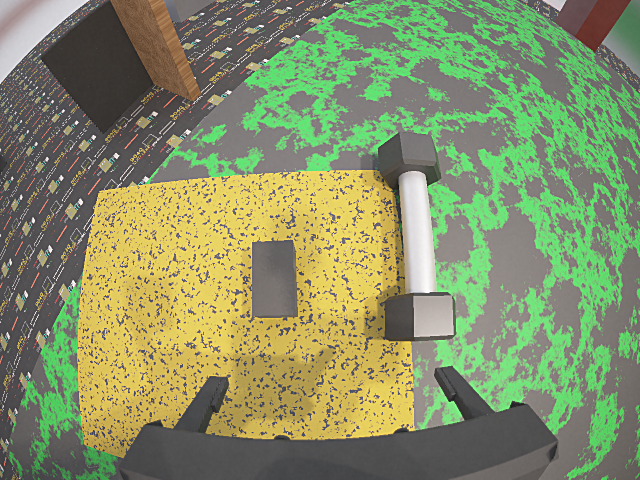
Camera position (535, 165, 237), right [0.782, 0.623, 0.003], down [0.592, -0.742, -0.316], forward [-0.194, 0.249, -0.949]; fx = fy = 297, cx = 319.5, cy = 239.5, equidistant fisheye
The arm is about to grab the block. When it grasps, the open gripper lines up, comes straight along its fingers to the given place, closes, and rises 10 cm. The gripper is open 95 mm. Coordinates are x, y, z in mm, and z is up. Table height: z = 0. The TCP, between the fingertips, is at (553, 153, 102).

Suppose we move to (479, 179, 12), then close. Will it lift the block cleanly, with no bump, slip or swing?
Yes
